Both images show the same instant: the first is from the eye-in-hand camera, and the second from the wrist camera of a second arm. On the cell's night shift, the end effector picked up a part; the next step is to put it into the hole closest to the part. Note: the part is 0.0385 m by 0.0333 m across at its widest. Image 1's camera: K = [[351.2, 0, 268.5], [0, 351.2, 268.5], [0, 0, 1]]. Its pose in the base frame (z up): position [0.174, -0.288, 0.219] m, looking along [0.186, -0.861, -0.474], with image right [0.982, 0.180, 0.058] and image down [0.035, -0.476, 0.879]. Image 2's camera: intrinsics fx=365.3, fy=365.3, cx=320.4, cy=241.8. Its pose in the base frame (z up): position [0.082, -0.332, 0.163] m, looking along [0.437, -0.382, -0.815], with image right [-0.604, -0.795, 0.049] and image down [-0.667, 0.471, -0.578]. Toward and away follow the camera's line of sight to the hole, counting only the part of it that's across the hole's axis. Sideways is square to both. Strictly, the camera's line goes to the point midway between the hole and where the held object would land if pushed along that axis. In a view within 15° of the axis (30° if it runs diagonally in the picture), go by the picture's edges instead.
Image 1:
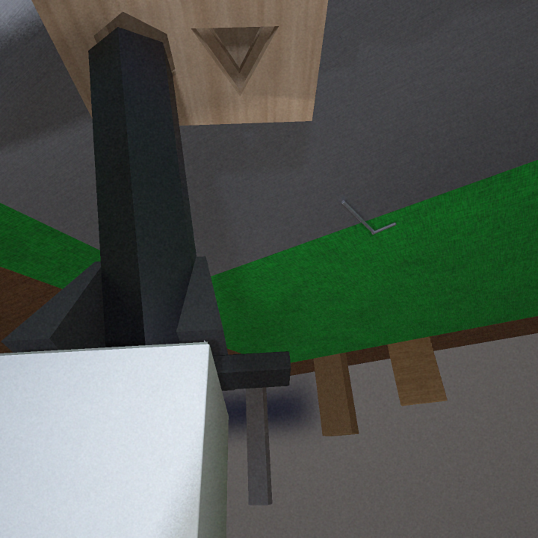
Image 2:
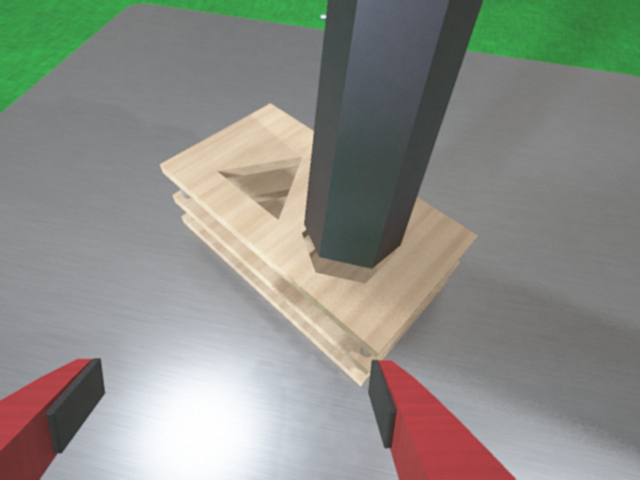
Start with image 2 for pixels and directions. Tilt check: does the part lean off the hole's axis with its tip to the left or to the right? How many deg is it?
left, 1 deg
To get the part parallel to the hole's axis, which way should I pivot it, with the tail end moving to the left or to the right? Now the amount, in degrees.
left, 1 deg
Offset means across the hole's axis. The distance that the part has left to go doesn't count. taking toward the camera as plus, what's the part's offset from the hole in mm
+1.0 mm
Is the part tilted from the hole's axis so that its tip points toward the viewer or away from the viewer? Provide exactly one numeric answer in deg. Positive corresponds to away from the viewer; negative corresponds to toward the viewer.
-15
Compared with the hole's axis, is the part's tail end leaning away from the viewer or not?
yes
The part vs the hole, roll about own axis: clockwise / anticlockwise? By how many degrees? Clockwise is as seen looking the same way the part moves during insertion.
0 deg
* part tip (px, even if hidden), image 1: (132, 61)
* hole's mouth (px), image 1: (137, 56)
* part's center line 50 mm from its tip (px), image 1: (141, 152)
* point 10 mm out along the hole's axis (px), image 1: (134, 68)
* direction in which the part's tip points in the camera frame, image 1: [-0.18, -0.95, 0.25]
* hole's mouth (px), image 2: (348, 242)
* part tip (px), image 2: (351, 237)
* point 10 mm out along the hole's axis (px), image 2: (351, 227)
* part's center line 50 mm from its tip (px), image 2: (378, 109)
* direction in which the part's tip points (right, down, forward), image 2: [-0.11, 0.76, 0.64]
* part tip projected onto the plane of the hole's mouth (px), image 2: (349, 245)
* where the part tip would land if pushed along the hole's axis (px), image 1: (134, 55)
